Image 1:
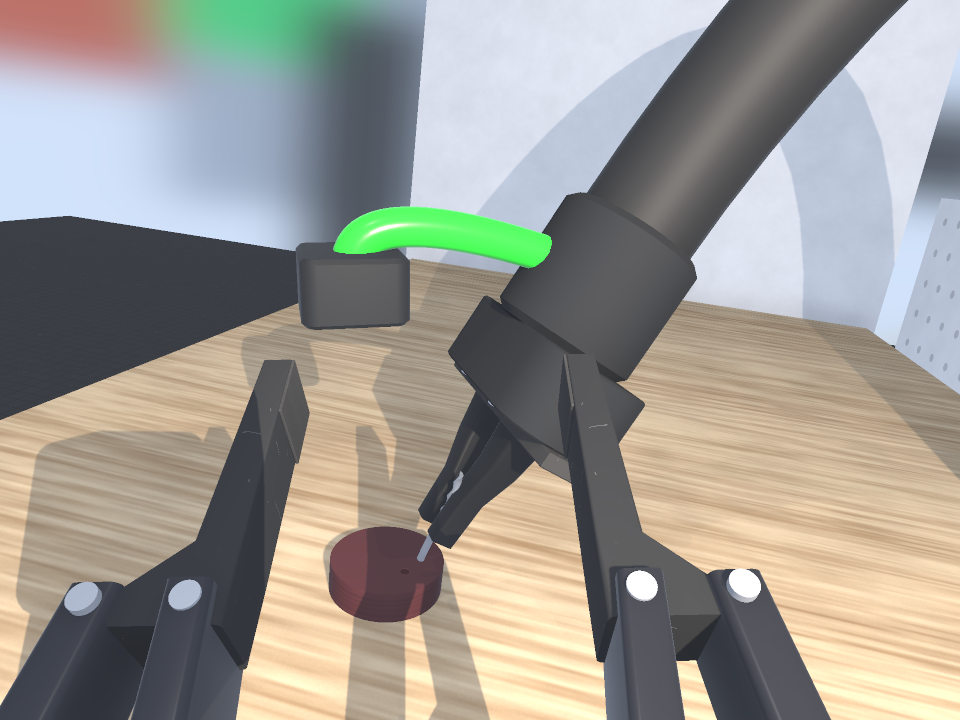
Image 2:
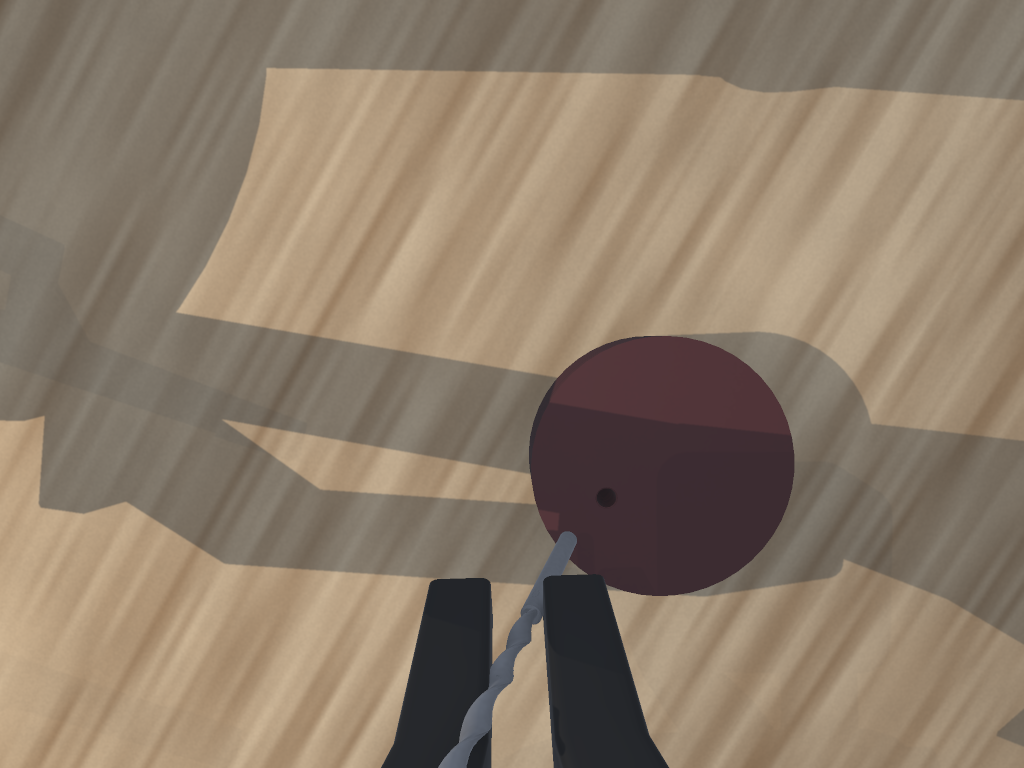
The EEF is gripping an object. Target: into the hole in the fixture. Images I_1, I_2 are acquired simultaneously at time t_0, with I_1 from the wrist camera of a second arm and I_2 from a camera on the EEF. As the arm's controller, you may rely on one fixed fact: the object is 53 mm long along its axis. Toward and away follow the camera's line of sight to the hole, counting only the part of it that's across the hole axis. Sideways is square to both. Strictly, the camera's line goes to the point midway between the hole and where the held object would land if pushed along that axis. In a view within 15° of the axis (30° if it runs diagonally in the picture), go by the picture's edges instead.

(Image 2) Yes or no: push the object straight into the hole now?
No. Tilt the object's rear end 21 deg to the right, pivoting on its leading end. Shift the object 9.6 mm to the right. Then push it straight in.
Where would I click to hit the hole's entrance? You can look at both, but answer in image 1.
[404, 571]
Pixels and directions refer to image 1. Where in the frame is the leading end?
[420, 558]
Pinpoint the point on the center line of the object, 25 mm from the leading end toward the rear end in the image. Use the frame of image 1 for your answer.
[438, 521]
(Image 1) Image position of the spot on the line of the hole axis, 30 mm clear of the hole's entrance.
[410, 512]
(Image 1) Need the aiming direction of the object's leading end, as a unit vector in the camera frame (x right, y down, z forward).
[-0.35, 0.78, 0.51]
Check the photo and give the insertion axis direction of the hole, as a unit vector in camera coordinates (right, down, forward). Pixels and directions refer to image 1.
[-0.11, 0.95, 0.29]
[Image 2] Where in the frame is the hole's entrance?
[606, 498]
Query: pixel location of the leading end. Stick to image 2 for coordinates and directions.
[568, 538]
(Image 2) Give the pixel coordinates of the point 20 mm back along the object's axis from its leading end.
[537, 600]
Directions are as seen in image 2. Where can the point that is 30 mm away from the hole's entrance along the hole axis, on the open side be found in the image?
[638, 550]
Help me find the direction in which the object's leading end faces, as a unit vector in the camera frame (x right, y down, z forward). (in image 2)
[0.31, -0.24, 0.92]
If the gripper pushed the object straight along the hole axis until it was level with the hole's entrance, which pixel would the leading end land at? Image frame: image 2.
[562, 518]
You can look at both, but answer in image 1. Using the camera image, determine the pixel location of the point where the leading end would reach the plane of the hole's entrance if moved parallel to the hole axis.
[417, 582]
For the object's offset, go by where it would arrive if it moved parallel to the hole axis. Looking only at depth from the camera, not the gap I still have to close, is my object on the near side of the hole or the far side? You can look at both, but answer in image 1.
It's on the near side.
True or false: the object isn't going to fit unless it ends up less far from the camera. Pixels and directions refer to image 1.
False
